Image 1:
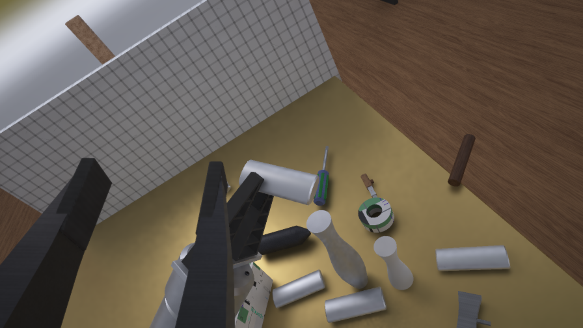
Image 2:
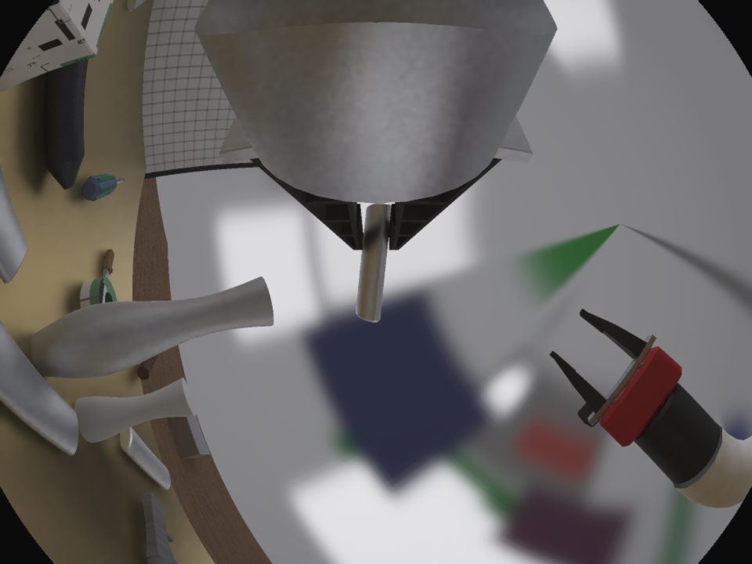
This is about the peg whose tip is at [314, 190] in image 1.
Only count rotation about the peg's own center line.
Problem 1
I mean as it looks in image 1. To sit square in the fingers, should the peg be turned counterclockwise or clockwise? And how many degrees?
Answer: 23 degrees counterclockwise
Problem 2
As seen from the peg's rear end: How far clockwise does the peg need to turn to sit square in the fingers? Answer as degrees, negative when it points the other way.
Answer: 23
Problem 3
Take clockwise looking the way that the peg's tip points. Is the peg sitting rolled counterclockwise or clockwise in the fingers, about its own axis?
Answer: Counterclockwise
